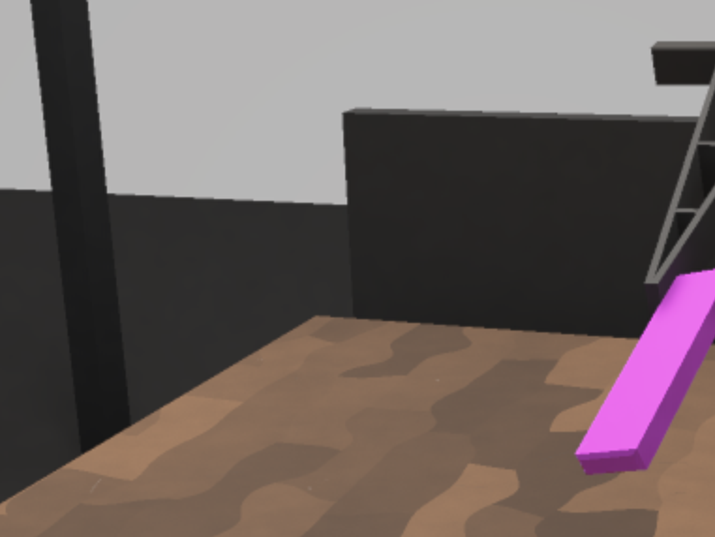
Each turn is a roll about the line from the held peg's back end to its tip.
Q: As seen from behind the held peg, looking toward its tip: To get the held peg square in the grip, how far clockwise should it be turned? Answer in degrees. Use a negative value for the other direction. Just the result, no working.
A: -14

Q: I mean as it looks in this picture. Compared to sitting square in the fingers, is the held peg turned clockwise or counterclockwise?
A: Counterclockwise

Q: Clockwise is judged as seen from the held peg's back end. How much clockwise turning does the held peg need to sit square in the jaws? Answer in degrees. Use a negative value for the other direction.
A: -14

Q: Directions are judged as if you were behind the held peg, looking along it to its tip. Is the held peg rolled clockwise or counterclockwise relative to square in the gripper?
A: Clockwise
